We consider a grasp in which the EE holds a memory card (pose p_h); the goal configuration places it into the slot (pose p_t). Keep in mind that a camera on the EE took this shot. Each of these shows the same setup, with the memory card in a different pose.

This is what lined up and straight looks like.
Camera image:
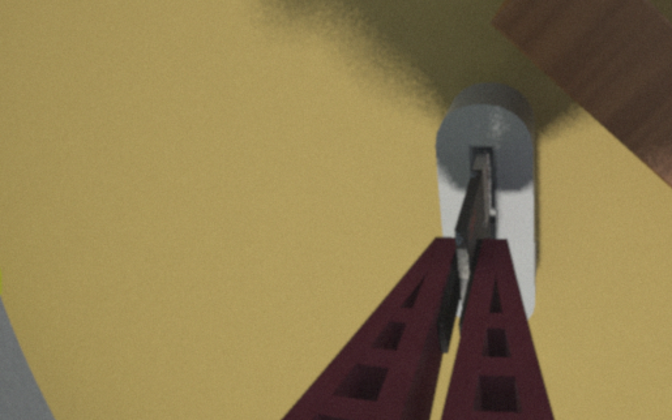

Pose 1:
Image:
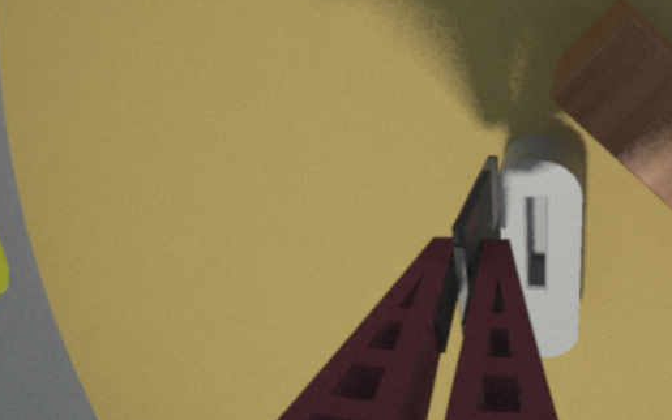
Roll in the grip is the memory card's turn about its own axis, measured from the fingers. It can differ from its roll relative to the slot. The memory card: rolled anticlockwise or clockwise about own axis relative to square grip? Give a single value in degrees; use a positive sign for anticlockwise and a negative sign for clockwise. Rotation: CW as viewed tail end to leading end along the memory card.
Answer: 0
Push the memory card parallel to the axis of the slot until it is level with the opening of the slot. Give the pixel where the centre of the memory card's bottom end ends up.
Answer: [499, 190]
